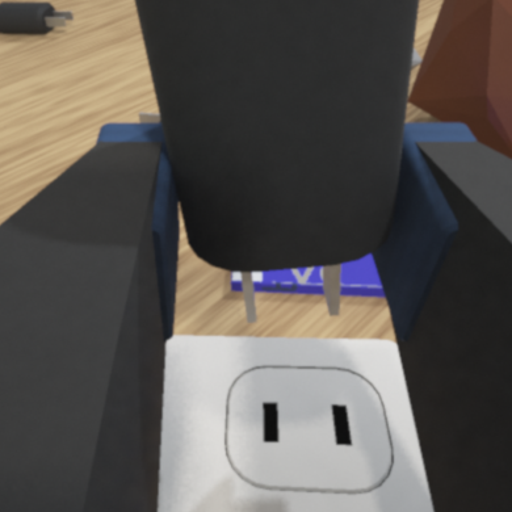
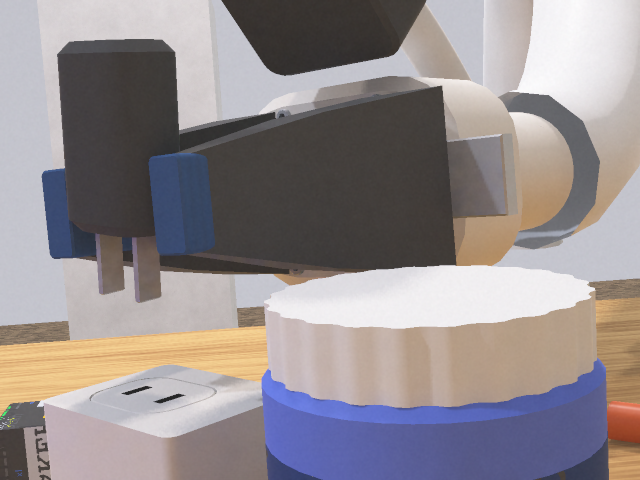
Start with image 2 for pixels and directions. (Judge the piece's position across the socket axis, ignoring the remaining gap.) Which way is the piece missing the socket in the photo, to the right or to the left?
It's missing it to the left.
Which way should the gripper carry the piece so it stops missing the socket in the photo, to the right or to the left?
It should carry it to the right.
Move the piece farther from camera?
Yes
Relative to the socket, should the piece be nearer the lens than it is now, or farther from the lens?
Farther
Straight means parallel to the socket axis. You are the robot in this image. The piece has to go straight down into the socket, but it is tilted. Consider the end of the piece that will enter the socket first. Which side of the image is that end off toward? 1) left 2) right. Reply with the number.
1
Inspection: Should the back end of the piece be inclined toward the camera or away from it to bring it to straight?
The back end should be inclined 4° away from the camera.
